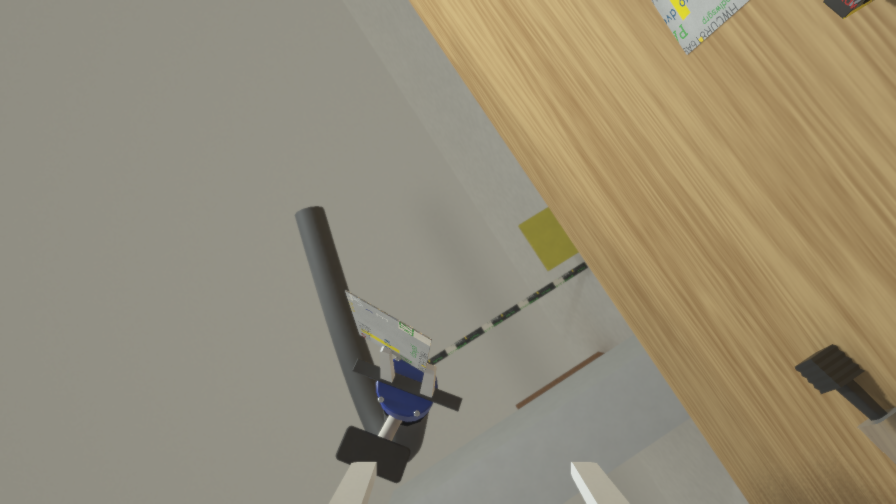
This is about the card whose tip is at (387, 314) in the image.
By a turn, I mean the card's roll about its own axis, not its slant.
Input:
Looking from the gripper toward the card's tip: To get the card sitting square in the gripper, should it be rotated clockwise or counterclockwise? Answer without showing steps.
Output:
Clockwise
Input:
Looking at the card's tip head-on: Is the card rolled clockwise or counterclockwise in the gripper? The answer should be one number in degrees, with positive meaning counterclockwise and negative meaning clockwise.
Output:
-10
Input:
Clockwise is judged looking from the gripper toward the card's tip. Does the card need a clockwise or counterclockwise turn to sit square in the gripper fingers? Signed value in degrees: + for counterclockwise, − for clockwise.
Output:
-10
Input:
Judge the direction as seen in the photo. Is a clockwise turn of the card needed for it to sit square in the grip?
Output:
No
